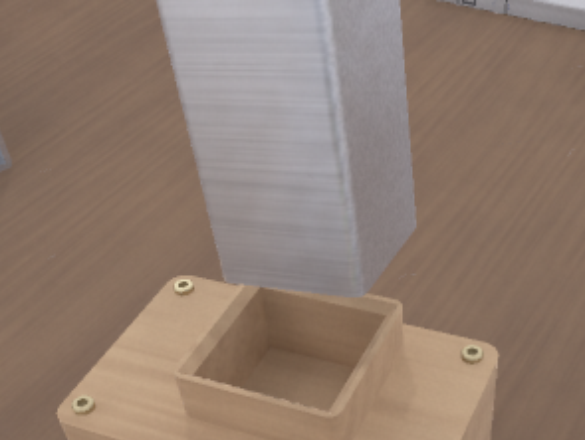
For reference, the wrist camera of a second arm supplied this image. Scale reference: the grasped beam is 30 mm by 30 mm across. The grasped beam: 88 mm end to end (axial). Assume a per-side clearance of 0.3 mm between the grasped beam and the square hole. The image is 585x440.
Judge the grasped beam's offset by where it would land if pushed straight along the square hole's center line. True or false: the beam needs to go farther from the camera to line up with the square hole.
False
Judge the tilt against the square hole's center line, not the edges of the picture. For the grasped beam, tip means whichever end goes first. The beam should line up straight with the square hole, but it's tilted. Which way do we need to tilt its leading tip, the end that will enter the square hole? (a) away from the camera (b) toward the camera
a
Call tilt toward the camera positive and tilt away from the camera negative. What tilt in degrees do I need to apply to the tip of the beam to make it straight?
-8°
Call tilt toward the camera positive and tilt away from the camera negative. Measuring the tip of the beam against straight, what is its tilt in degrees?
+8°
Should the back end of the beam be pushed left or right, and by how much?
Right, 3°
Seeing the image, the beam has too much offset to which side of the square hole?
The right
